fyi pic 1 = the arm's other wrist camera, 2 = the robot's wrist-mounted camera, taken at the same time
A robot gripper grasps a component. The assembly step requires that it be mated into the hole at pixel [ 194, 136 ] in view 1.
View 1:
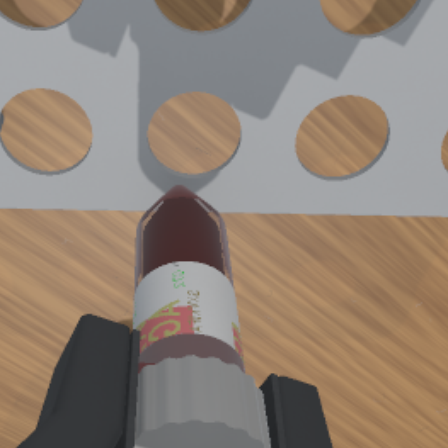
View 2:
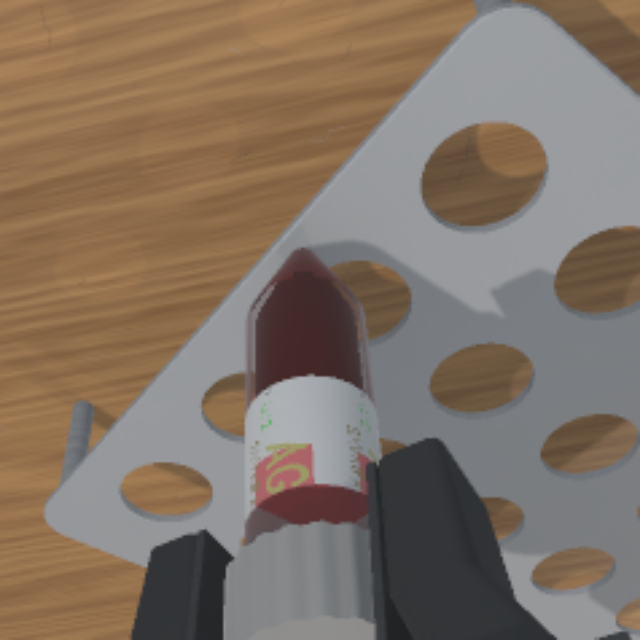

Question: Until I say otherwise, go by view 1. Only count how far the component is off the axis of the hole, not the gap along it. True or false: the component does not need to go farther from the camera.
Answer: True
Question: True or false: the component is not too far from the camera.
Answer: False
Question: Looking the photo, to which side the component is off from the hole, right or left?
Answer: Left
